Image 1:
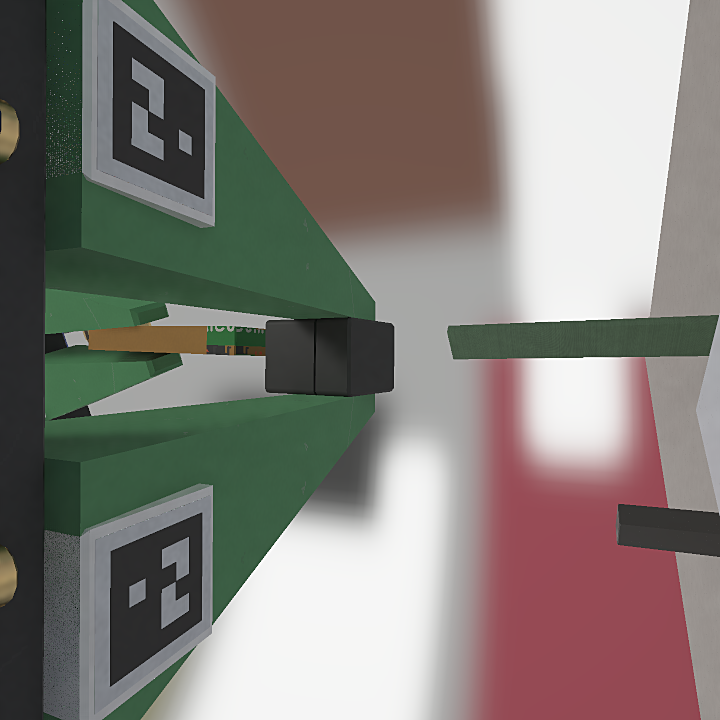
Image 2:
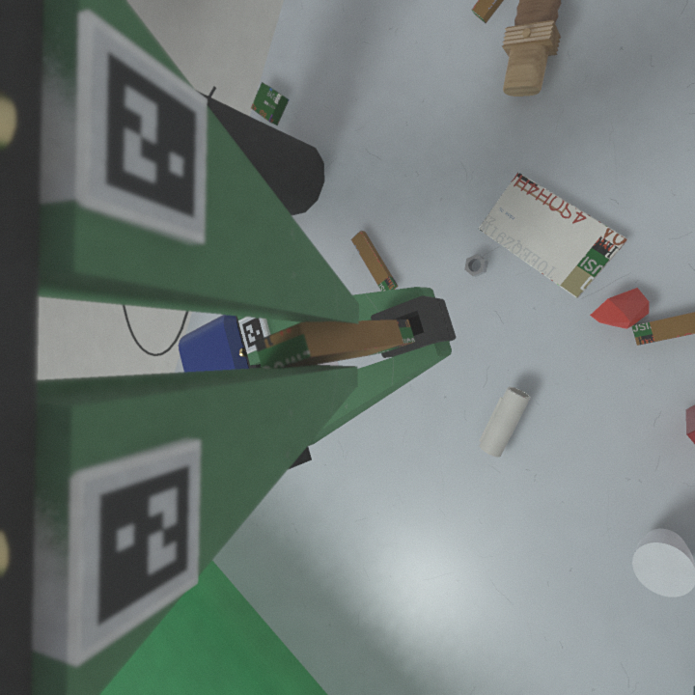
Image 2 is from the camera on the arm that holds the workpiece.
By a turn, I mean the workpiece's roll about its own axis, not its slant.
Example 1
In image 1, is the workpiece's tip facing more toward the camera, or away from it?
toward
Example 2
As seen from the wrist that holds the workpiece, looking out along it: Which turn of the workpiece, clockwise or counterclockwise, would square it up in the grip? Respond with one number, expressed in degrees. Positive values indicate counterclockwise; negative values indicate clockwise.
-18.6
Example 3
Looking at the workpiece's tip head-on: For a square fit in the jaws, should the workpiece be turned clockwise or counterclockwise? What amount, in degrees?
counterclockwise, 18.6°
